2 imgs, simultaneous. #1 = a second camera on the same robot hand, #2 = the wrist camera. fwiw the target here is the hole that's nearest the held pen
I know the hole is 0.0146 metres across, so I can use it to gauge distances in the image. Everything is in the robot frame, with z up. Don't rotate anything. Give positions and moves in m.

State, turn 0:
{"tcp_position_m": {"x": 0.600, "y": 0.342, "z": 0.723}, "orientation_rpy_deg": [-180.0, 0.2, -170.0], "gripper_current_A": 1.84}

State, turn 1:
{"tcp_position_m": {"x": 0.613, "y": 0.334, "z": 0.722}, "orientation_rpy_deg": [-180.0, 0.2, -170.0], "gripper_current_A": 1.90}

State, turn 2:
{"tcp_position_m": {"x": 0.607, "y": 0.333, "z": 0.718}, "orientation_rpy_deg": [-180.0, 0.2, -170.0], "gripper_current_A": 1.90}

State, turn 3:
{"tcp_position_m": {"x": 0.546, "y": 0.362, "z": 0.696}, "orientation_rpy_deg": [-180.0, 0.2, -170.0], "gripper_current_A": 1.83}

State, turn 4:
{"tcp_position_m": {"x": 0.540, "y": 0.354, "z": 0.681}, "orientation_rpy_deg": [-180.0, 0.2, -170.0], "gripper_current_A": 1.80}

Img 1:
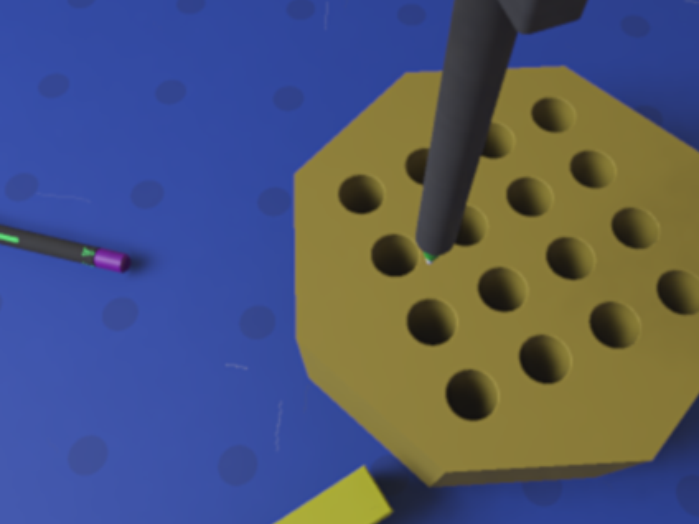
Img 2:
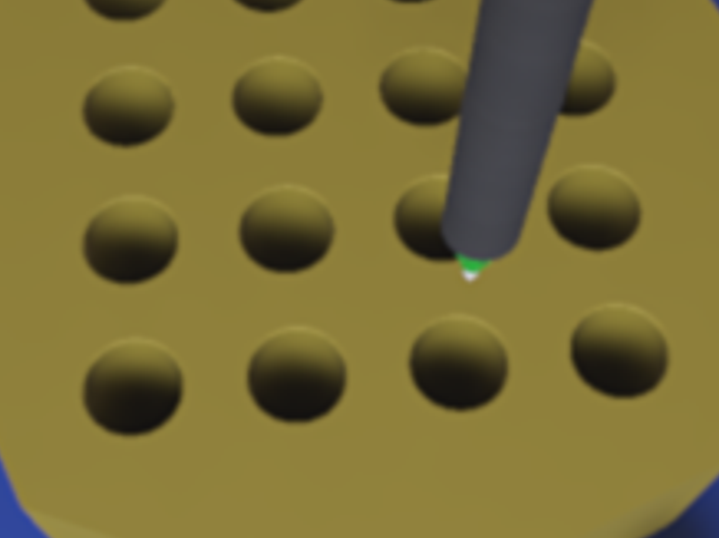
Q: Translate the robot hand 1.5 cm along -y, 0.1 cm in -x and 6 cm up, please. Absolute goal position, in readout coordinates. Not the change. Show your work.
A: Now at {"x": 0.540, "y": 0.354, "z": 0.681}
Move by {"x": -0.001, "y": -0.015, "z": 0.060}
x: 0.540 - 0.001 = 0.539
y: 0.354 - 0.015 = 0.339
z: 0.681 + 0.060 = 0.741
=> {"x": 0.539, "y": 0.339, "z": 0.741}

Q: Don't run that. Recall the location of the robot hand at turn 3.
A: {"x": 0.546, "y": 0.362, "z": 0.696}
